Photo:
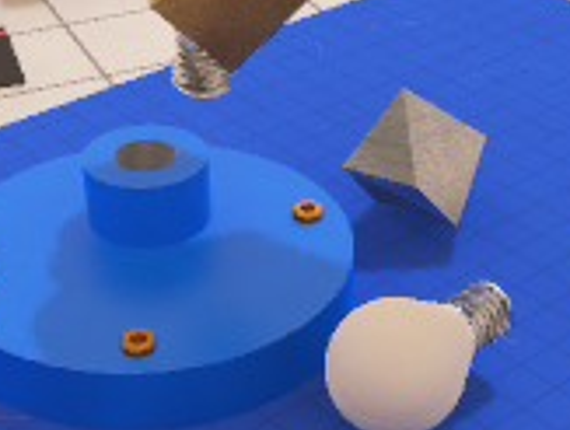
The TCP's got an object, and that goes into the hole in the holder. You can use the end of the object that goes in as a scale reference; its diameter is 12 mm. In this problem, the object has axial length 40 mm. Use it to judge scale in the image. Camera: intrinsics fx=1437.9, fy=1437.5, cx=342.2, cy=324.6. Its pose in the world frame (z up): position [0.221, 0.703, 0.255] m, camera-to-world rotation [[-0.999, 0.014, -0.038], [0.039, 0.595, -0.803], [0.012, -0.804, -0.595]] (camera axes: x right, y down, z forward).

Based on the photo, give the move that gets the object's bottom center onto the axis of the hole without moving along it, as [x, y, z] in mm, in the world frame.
[12.0, 1.7, 0.0]

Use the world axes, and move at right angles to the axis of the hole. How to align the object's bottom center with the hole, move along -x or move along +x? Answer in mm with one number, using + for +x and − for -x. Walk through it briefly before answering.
Move right ≈ -12.1 mm, along [-1.00, -0.09, 0.00]
Move to the far side ≈ -0.7 mm, along [0.09, -1.00, 0.00]
x: -12.1 × -1.0 + -0.7 × 0.09 = 12.0 mm
Answer: 12.0

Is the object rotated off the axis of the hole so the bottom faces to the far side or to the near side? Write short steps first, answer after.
Bottom at [201, 82]
10 mm back along its center line: [205, 40]
If it were straight, that would be at [198, 36]
The difference has a component of 3.5 px to the near side
At about 2.23 px/mm, that's 3.5 / 2.23 = 1.6 mm
Its top leans asin(1.6 / 10) = 9° that way, so its bottom points to the far side
Answer: Far side

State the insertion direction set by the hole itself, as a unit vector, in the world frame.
[0.00, 0.00, -1.00]

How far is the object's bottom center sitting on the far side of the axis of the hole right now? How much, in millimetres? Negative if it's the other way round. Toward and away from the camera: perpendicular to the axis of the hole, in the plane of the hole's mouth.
0.7

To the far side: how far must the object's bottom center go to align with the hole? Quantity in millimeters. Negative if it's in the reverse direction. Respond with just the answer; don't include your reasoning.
-0.7

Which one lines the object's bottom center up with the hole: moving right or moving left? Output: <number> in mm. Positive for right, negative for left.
-12.1
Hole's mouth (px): [145, 155]
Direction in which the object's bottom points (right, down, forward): [-0.16, 0.70, 0.69]
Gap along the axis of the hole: 15.5 mm
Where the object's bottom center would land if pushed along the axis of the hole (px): [204, 150]
